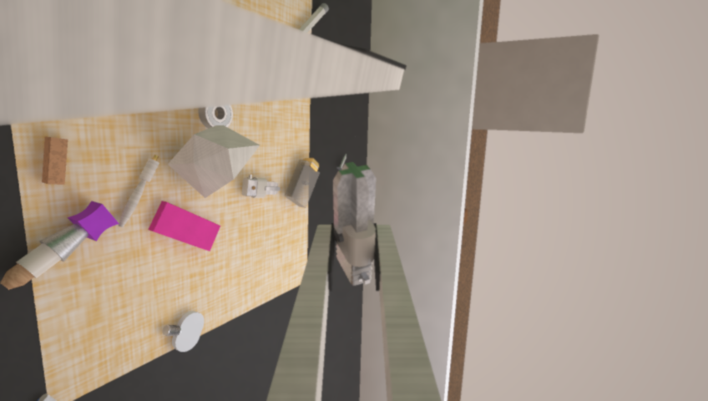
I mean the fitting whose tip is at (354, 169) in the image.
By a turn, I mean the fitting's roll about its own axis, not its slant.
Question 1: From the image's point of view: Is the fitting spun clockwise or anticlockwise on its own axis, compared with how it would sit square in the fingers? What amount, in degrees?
Anticlockwise, 23°
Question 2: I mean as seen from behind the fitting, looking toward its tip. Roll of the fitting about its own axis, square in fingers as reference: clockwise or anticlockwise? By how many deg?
Clockwise, 23°
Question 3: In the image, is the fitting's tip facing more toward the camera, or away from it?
Toward
